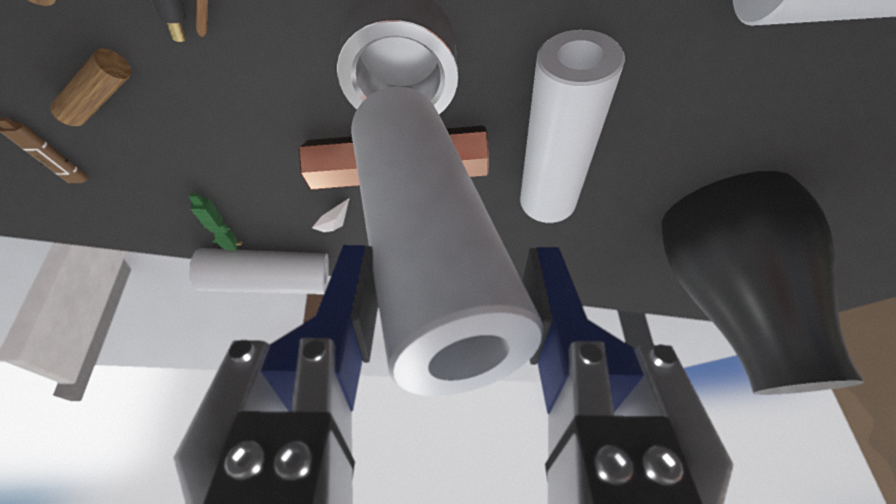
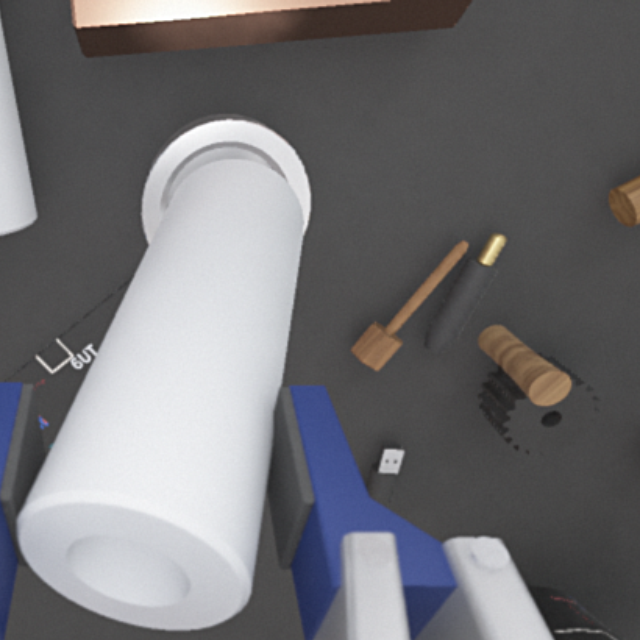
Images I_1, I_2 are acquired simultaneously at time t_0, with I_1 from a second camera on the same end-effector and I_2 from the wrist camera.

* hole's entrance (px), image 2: x=225, y=212
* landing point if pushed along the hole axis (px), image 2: x=227, y=204
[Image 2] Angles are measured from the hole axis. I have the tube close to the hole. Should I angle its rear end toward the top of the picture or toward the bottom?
Top
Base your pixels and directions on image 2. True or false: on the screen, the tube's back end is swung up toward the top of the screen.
False
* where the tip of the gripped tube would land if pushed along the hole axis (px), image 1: x=398, y=85
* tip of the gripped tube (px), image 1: x=397, y=131
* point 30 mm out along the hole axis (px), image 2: x=232, y=236
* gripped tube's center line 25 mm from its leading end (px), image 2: x=218, y=275
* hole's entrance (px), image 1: x=398, y=81
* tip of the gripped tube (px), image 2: x=233, y=226
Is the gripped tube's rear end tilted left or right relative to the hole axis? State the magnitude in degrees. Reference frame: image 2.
12 degrees left
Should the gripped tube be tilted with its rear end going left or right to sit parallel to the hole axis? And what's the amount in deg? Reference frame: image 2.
12 degrees right
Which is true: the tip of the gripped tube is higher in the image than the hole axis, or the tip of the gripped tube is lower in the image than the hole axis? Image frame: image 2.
higher
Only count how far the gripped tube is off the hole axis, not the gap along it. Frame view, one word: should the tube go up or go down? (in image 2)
down
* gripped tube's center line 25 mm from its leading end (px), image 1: x=407, y=163
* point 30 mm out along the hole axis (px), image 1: x=397, y=129
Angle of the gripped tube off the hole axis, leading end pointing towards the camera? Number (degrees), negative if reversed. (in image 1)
-17
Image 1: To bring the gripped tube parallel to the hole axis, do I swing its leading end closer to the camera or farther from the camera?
closer
